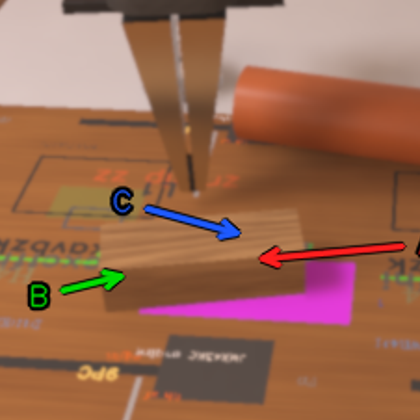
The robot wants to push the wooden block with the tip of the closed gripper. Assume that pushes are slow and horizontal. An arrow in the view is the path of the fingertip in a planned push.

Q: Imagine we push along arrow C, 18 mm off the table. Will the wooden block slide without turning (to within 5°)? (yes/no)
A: no
